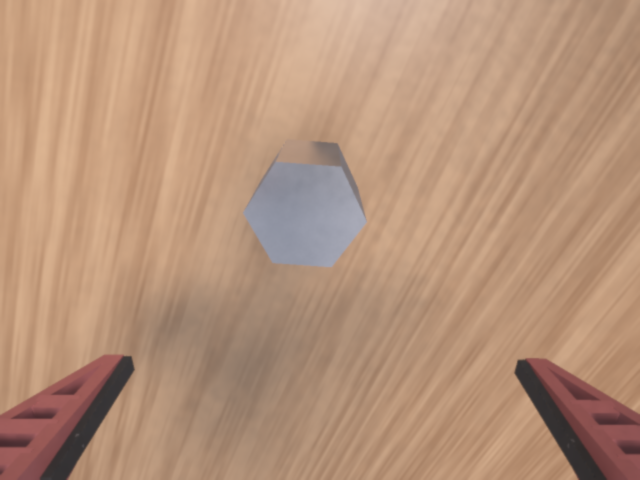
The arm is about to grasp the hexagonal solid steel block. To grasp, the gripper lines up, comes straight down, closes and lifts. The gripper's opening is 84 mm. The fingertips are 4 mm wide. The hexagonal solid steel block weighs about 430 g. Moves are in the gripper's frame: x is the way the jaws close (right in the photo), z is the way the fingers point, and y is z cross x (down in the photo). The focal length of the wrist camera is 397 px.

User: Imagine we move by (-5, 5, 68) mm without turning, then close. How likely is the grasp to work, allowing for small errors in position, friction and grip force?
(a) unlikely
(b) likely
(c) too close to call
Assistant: c
